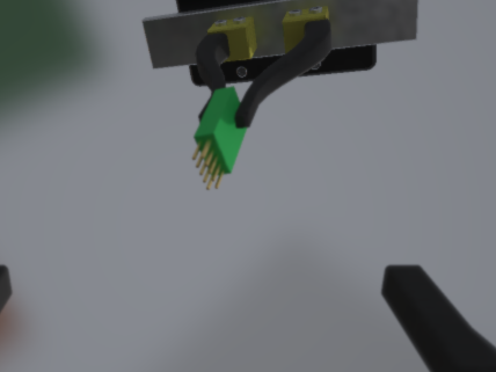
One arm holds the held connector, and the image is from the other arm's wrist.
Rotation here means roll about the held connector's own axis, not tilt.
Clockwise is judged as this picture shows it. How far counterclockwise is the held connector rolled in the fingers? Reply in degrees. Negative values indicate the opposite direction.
9
